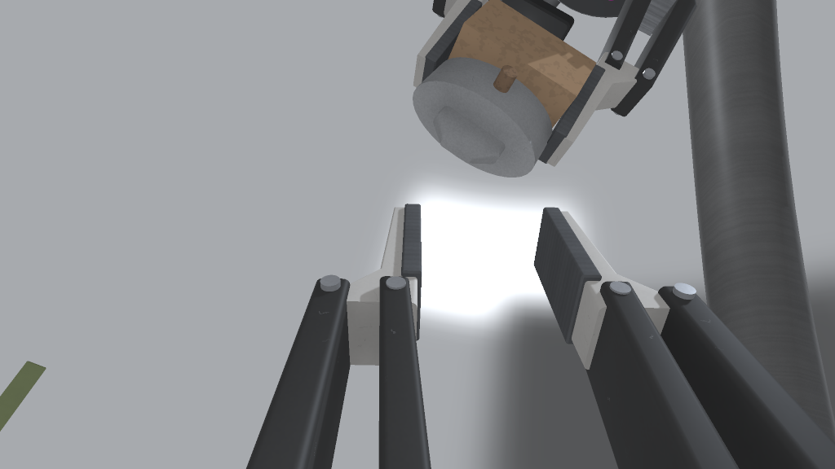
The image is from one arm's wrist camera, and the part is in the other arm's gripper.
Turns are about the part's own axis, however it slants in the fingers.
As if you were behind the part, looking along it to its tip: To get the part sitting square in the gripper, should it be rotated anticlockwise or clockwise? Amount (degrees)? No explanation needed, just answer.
Clockwise, 4 deg
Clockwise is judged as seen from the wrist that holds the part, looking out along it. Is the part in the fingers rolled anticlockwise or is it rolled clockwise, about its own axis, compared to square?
Anticlockwise
